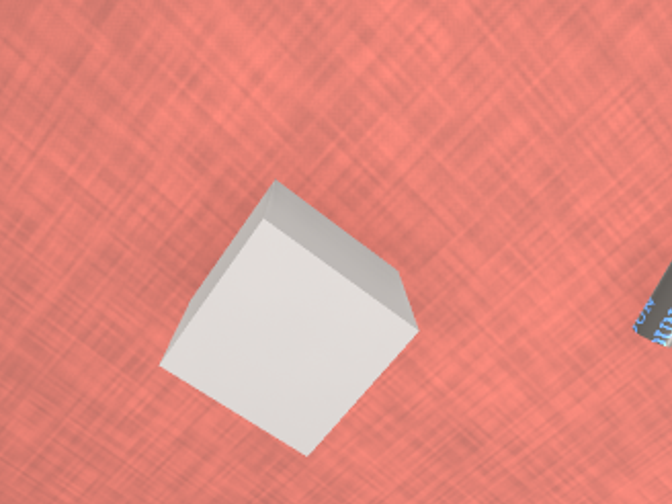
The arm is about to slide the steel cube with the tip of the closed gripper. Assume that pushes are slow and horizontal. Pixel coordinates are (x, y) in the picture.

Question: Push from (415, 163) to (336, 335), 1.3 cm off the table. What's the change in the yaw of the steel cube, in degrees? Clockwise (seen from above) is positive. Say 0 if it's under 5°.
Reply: 50
